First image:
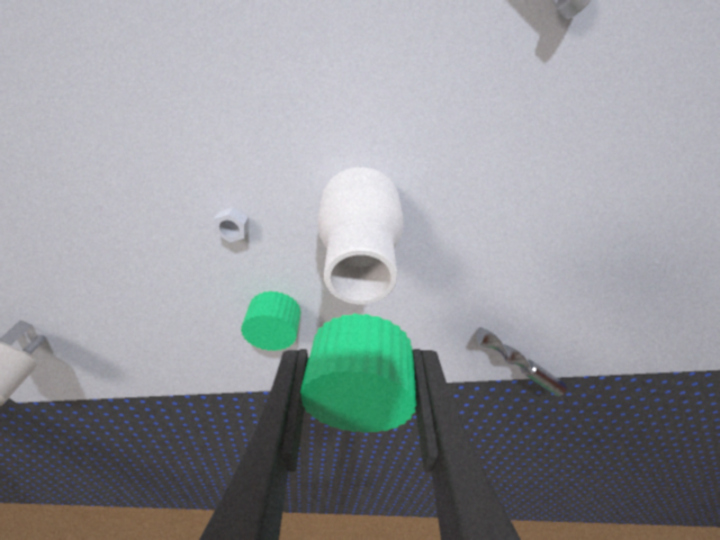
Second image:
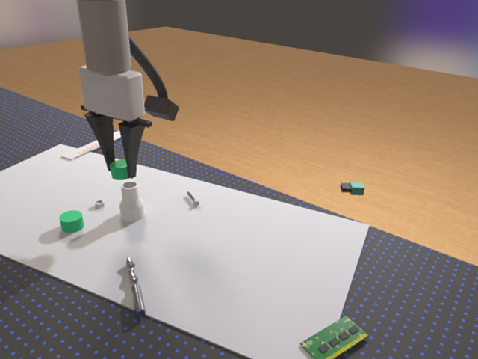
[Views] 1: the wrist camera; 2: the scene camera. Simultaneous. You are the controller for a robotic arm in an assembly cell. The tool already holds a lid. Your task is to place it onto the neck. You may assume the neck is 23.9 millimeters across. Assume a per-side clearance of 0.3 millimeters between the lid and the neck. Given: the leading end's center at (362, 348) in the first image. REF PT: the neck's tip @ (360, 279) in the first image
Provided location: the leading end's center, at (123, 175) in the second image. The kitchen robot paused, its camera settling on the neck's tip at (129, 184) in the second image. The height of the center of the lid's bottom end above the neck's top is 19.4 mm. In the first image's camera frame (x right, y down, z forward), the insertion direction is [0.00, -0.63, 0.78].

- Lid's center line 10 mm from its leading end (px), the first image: (359, 377)
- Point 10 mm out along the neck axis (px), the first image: (360, 300)
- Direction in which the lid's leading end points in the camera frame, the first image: [0.08, -0.62, 0.78]
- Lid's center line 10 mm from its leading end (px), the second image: (121, 168)
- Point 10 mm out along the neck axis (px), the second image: (128, 178)
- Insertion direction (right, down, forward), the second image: [-0.04, 0.87, 0.49]
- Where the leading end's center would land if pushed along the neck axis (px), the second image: (124, 188)
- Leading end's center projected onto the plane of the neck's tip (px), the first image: (362, 301)
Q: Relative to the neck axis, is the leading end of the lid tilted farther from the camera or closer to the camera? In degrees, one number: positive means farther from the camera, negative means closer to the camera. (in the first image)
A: +1
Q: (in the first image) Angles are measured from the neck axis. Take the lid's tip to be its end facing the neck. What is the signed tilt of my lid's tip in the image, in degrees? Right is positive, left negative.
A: 5°
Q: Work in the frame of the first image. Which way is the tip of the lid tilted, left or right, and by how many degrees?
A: Right, 5 degrees
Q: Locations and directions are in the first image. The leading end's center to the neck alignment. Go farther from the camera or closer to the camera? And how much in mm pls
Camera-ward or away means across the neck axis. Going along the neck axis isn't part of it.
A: 10.3 mm closer
